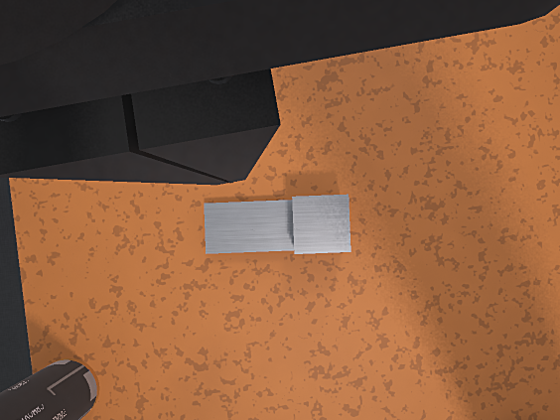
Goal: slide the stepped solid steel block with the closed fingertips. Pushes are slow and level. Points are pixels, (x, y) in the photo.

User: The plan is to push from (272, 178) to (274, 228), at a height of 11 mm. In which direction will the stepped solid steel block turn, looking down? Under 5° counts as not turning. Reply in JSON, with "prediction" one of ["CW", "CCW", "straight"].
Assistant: {"prediction": "CCW"}
